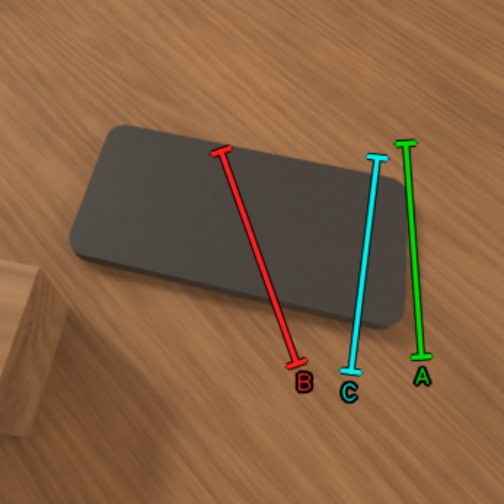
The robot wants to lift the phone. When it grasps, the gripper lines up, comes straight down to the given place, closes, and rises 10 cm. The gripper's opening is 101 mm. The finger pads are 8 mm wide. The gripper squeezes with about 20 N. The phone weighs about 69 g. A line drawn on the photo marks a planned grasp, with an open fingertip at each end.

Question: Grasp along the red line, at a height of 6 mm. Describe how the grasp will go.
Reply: A finger hits the phone on the way in.
